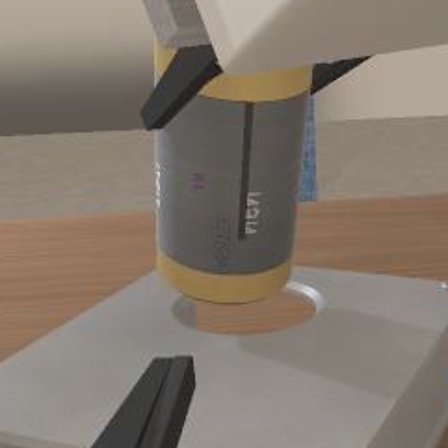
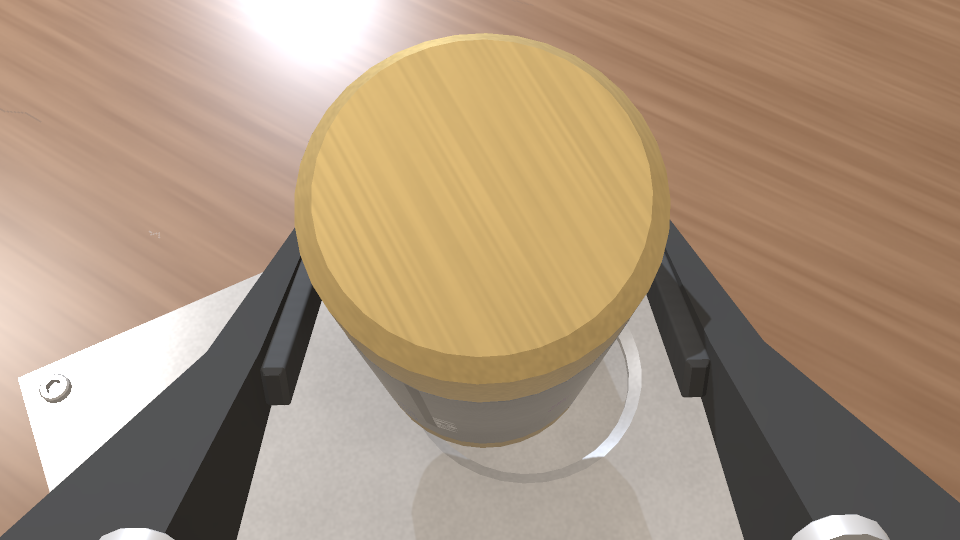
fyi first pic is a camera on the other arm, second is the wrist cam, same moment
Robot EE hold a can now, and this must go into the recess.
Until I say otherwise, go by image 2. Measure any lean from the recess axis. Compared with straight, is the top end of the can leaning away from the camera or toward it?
Toward
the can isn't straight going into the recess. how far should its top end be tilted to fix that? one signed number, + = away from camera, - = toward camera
+14°
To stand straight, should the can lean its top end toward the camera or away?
away
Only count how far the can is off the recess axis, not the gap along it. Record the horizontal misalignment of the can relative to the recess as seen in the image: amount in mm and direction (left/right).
6.9 mm left
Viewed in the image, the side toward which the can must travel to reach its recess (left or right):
Right
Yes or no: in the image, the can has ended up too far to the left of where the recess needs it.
Yes
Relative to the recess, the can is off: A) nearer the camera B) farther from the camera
A
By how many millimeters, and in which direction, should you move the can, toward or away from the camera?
1.0 mm away from the camera
